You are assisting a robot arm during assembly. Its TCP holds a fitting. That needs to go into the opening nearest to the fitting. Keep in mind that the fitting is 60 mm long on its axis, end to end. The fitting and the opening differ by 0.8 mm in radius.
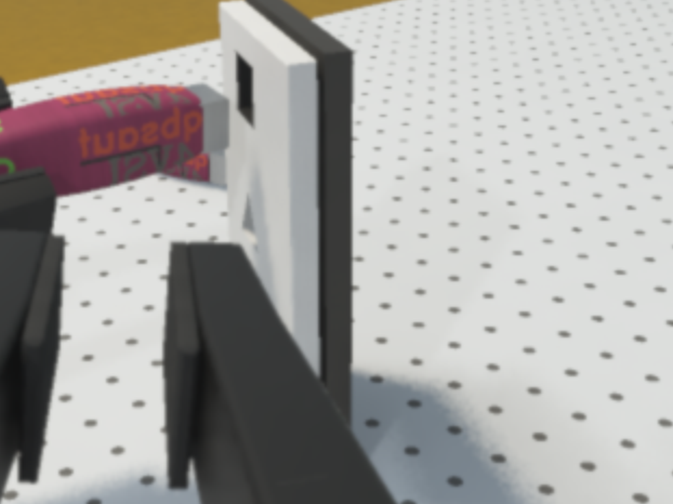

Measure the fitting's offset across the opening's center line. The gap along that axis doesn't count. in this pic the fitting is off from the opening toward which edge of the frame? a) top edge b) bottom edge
b
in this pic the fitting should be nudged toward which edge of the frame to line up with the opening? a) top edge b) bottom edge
a
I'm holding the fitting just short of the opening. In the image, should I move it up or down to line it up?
up
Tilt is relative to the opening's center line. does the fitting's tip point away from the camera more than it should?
yes
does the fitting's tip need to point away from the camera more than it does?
no
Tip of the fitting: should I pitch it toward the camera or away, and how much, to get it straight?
Toward, 13°
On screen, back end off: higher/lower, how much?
Lower, 4°
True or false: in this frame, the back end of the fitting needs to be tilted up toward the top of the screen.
True
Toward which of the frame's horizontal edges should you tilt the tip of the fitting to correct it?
Toward the bottom edge
